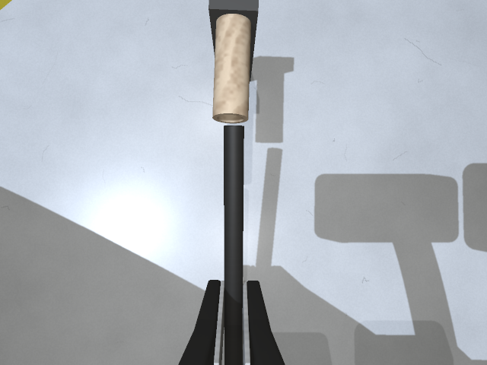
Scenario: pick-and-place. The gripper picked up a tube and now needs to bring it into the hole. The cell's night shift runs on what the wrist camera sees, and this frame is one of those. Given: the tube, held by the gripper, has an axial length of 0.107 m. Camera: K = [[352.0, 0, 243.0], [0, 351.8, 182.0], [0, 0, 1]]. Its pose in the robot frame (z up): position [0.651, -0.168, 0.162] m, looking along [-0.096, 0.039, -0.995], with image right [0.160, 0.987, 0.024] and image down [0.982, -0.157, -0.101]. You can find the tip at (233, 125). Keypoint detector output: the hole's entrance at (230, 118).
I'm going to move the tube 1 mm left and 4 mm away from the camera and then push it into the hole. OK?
Not yet. Tilt the tube's rear end 17.1° towards the camera, pivoting on its tip. Then make that move, and guide it straight in.

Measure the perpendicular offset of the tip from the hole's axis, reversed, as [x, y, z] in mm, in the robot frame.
[-0.2, -1.3, -4.3]

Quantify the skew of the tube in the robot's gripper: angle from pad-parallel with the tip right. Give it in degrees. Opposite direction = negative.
-1.0

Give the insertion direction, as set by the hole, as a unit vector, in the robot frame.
[-0.98, 0.19, 0.00]

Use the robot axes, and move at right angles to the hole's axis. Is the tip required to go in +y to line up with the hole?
no

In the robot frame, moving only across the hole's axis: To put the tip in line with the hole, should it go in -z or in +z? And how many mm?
-z, 4 mm

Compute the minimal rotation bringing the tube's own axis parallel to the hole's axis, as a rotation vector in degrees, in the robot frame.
[-3, -17, -2]
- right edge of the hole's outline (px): (243, 119)
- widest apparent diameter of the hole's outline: 27 px
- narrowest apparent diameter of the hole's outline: 7 px
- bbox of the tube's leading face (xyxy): [223, 125, 244, 126]
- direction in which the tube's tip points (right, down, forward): [0.01, -0.98, -0.20]
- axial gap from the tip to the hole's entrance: 4 mm
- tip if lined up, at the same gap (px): (230, 129)
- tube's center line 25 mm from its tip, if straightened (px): (231, 203)
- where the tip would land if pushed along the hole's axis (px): (234, 115)
